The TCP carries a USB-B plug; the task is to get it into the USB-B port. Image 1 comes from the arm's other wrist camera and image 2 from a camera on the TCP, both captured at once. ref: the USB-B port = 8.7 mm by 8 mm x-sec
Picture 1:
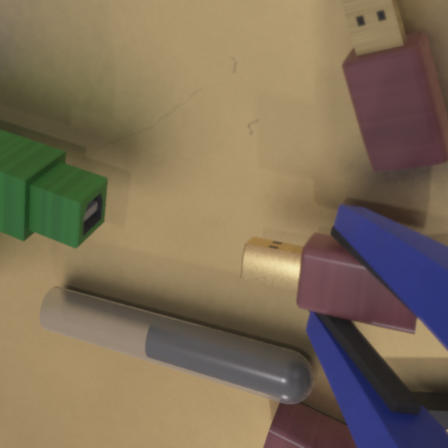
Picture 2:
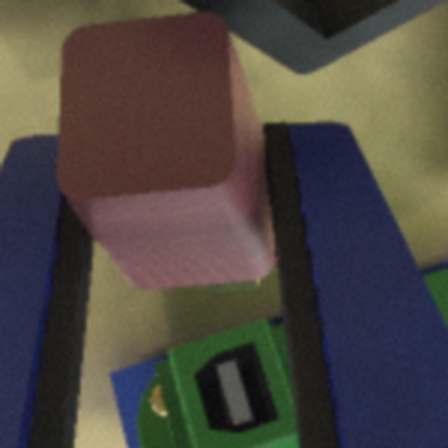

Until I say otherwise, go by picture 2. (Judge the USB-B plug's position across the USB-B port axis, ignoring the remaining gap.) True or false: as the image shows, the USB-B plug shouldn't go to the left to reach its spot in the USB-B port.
True

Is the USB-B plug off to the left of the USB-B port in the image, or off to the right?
It's off to the left.

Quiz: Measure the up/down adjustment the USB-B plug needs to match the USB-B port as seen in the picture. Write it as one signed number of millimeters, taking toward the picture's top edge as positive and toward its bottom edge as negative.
-5.0 mm

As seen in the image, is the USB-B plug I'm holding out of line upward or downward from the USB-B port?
upward

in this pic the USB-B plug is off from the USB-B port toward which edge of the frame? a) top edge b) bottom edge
a

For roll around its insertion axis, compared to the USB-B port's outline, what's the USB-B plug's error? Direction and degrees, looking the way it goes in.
Clockwise 15°

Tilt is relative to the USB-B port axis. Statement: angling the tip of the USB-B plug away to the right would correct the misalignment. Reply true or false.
false

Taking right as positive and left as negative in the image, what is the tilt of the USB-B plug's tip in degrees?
8°

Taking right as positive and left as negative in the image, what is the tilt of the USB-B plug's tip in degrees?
8°
